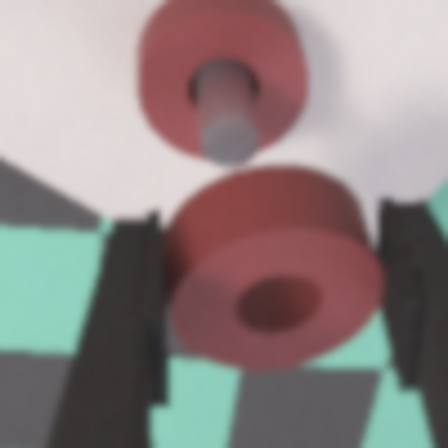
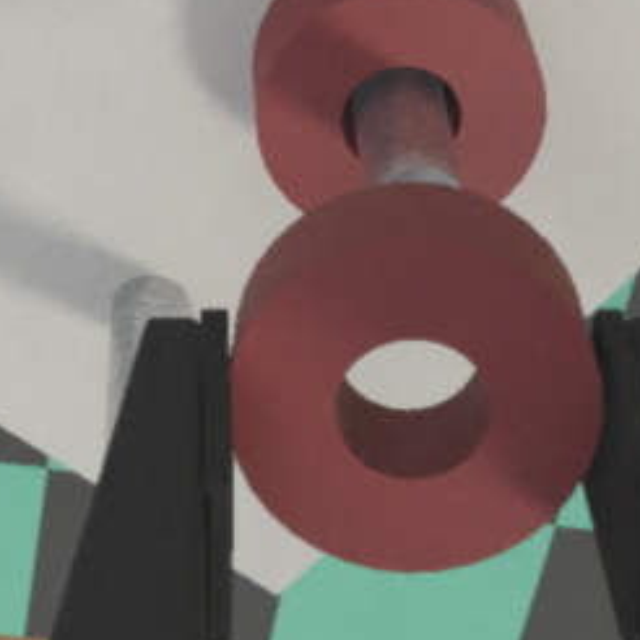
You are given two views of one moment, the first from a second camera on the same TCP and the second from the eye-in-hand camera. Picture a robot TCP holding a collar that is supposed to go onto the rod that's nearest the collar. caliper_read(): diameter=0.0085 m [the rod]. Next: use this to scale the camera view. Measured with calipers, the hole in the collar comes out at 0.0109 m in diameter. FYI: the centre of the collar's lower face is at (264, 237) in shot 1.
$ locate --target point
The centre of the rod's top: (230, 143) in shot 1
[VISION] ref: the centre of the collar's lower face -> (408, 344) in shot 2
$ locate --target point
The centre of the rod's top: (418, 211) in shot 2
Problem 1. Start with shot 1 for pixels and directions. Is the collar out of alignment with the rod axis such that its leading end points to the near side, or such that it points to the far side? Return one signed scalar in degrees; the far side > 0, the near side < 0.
-11

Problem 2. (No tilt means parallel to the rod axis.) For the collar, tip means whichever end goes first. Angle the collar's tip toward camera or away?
away

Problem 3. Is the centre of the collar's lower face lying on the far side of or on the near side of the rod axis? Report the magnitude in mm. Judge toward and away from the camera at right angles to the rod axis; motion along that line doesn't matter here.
Far side, 1.6 mm

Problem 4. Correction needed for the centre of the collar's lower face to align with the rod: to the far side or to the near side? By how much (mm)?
Near side, 1.6 mm

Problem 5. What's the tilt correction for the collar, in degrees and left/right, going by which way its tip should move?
3° right
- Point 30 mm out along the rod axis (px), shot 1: (246, 274)
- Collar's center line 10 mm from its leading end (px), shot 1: (277, 296)
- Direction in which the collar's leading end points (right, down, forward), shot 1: [-0.09, -0.69, 0.72]
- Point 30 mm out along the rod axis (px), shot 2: (458, 431)
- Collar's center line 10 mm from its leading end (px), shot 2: (412, 403)
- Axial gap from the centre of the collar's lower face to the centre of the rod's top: 21.0 mm
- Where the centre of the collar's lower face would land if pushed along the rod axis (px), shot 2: (384, 198)
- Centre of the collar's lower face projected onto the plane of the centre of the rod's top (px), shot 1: (251, 150)
